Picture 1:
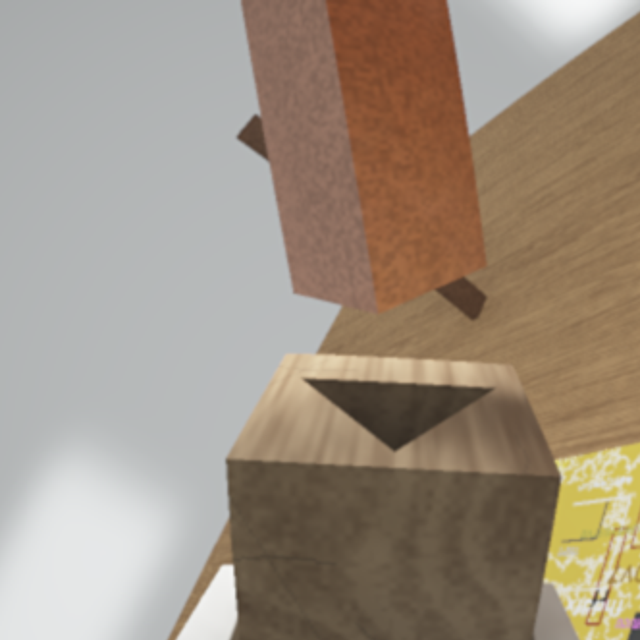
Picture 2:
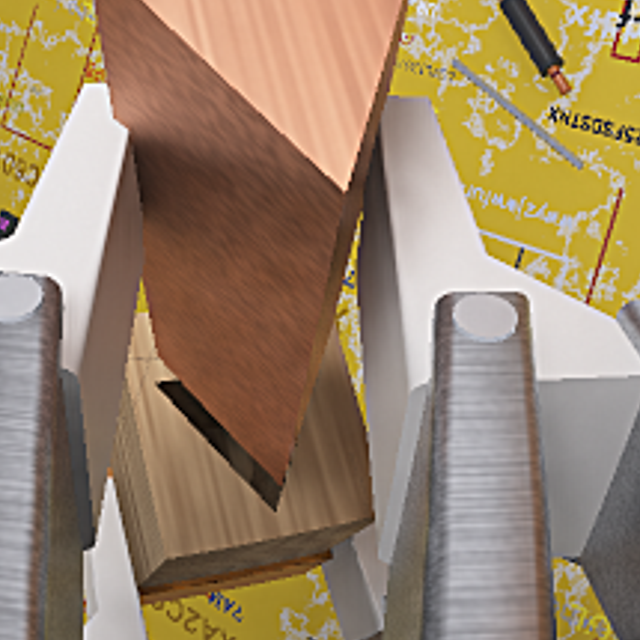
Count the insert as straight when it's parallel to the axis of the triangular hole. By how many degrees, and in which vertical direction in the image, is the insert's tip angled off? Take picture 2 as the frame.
1.7° up
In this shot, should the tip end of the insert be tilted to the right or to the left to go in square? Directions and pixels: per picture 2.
It should be tilted to the left.
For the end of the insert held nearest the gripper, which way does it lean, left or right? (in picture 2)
left
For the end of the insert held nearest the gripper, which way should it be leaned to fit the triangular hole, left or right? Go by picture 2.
right
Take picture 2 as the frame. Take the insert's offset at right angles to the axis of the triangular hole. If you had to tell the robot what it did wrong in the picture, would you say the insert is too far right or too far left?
I'd say it's too far left.
